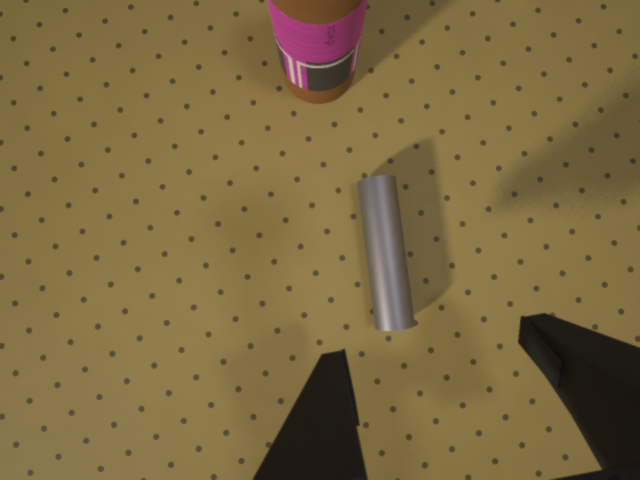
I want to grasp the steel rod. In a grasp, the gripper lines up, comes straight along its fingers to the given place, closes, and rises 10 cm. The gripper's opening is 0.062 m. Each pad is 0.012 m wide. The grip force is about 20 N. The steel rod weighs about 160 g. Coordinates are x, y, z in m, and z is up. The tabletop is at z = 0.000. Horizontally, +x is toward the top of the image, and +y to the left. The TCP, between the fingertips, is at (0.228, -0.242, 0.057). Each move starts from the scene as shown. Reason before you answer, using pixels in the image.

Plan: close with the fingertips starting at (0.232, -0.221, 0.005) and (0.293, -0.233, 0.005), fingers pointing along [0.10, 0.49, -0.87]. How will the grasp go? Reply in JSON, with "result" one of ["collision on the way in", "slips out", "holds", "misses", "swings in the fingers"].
Open fingertips: (360, 313) and (383, 190)
Their height above the table: 0.005 m
Way in: a finger hits the steel rod at (395, 324).
Answer: {"result": "collision on the way in"}

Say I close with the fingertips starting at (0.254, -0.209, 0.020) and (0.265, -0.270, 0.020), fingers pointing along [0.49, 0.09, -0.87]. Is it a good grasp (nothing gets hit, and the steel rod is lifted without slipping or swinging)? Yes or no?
Open fingertips: (337, 270) and (470, 246)
Their height above the table: 0.020 m
Way in: clear.
The fingers overlap it by 0.003 m from their tips.
They meet a corner or a slope.
That's too steep for friction to hold.
Answer: No
